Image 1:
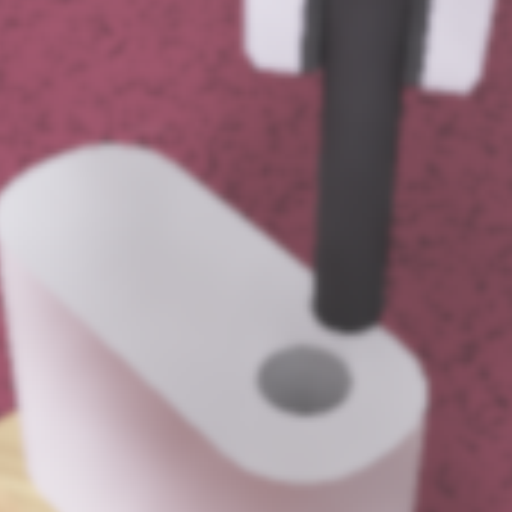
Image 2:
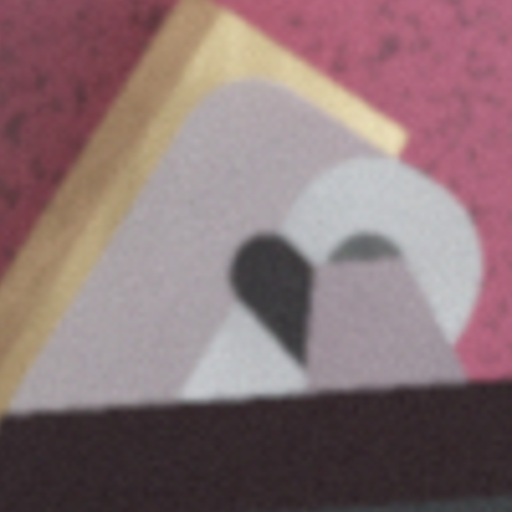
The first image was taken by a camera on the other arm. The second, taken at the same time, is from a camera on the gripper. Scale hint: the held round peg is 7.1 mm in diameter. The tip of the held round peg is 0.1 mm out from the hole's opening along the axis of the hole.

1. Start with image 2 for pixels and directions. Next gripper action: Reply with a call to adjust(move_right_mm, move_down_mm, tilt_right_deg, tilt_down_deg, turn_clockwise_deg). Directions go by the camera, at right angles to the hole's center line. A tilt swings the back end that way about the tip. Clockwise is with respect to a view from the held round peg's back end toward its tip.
adjust(10.0, 1.8, 0, 0, 0)
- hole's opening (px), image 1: (304, 379)
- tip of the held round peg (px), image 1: (347, 309)
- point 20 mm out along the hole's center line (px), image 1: (312, 217)
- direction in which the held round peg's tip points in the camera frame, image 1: [0.00, 0.74, 0.67]
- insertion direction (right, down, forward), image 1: [0.00, 0.74, 0.67]
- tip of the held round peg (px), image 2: (264, 270)
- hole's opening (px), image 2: (364, 280)
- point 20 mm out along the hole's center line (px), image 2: (447, 352)
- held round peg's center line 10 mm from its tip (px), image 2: (298, 304)
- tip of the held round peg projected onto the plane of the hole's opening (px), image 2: (264, 270)
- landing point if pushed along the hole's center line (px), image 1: (347, 310)
